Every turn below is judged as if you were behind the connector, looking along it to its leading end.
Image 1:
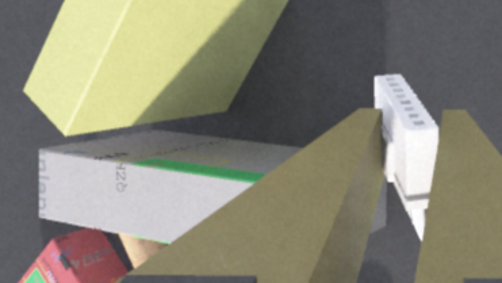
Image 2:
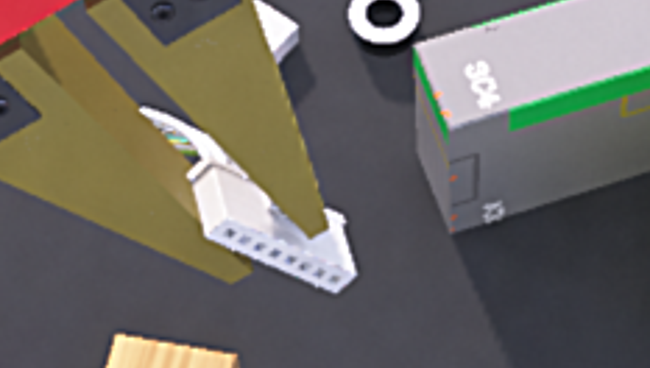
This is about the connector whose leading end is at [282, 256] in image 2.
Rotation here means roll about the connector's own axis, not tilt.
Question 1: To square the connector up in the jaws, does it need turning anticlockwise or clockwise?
anticlockwise
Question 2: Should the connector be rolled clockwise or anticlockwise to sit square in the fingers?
anticlockwise
